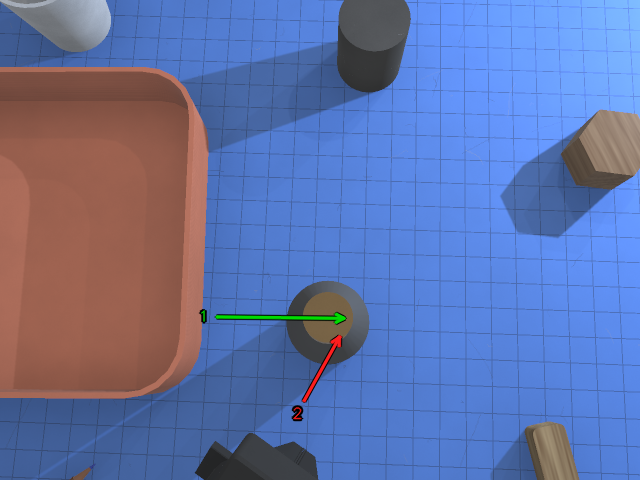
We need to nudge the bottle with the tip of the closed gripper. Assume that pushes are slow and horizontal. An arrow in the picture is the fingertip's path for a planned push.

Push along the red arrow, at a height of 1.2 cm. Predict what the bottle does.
It slides along, and stays upright.
